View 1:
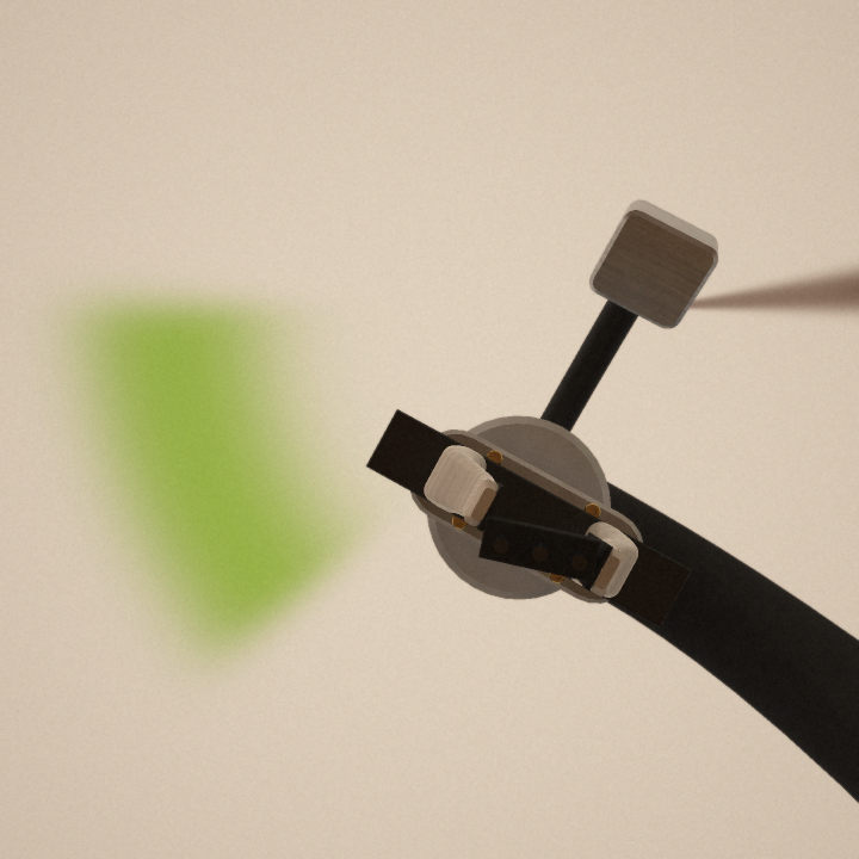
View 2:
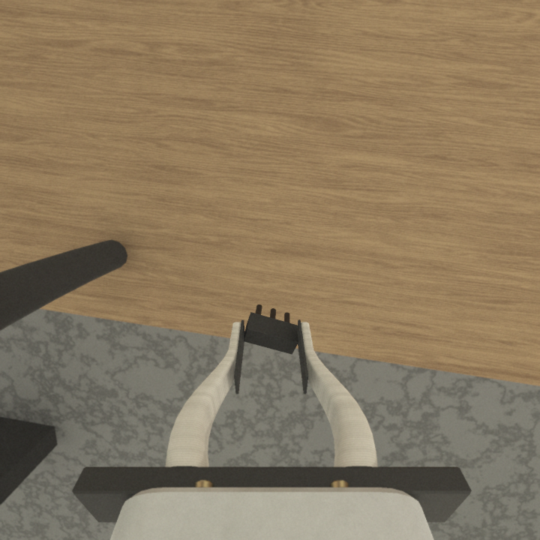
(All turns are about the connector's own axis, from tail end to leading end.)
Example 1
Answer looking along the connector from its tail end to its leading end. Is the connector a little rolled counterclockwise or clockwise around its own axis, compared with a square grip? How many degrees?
17 deg clockwise

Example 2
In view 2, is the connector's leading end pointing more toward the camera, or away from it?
Away
